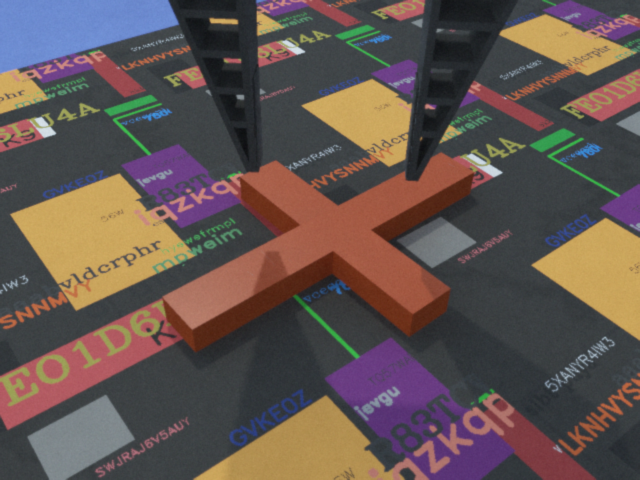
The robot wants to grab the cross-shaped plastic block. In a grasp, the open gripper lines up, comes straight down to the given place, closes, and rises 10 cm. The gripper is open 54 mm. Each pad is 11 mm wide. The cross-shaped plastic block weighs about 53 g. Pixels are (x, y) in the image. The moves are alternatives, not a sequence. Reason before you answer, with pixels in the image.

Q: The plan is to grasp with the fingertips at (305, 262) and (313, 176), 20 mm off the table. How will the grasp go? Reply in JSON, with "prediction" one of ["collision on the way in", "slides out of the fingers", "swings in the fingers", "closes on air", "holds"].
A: Way in: clear.
Between the pads: nothing. They close 8 mm short of it.
Answer: {"prediction": "closes on air"}

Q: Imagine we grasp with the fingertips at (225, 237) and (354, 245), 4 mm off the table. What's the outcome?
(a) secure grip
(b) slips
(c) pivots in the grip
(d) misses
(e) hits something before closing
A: Way in: a finger hits the cross-shaped plastic block at (356, 238).
Answer: e
